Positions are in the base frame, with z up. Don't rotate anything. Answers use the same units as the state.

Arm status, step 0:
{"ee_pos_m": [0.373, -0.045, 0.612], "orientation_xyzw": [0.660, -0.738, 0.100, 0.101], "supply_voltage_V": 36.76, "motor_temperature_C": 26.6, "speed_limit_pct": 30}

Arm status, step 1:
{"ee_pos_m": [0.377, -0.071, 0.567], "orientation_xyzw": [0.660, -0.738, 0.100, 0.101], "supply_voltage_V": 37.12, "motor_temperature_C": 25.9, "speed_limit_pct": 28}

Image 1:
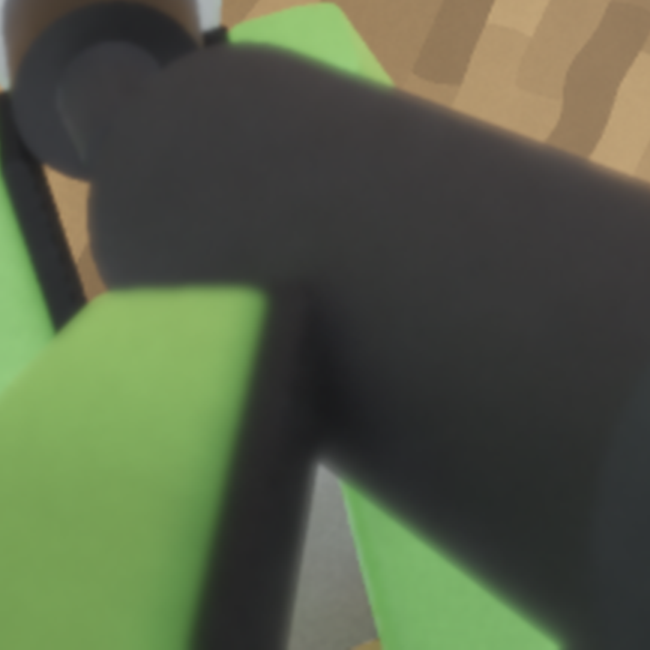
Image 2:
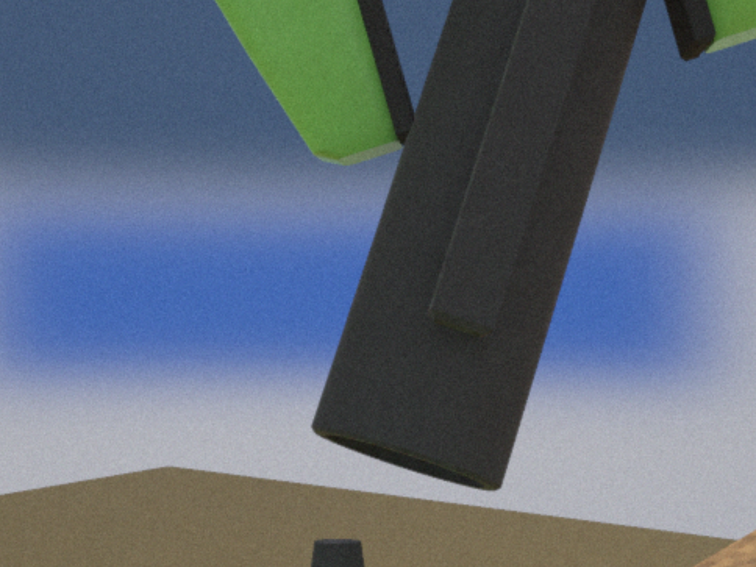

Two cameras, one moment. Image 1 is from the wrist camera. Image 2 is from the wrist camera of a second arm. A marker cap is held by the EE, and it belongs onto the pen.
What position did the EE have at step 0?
[0.373, -0.045, 0.612]
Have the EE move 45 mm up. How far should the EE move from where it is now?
[0.000, 0.000, 0.045]
